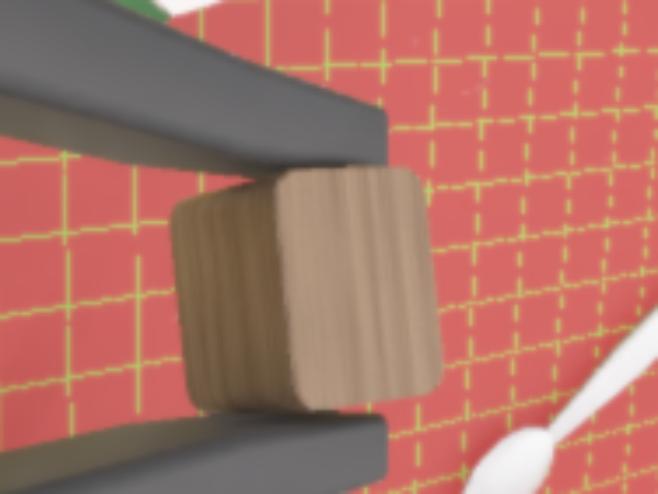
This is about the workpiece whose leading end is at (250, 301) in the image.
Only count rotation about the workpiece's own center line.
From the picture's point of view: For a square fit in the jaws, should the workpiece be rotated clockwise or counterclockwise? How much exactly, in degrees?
clockwise, 4°
